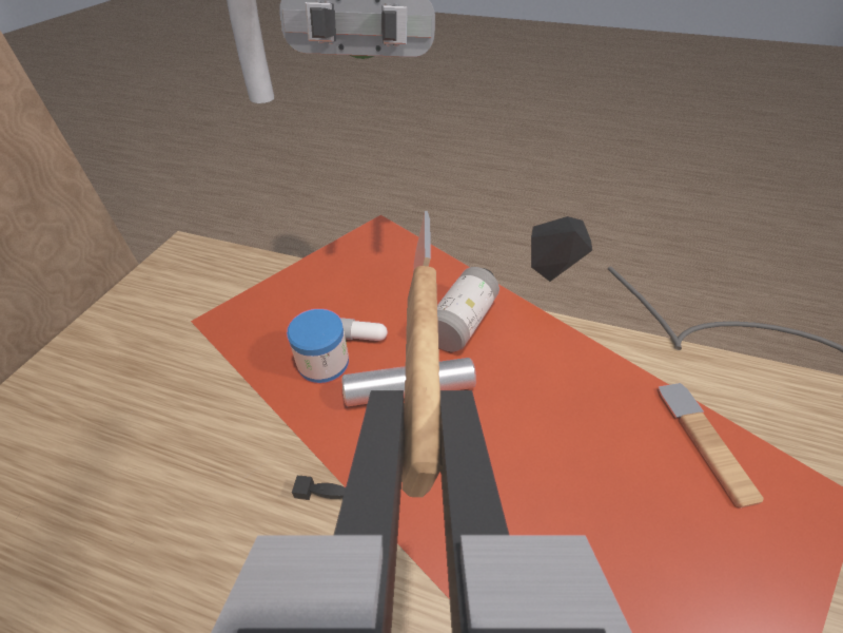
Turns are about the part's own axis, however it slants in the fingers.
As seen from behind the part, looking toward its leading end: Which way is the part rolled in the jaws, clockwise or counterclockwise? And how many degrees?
clockwise, 11°

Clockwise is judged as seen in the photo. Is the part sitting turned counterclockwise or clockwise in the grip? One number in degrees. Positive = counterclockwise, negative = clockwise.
-11

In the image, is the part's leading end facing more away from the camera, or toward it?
away
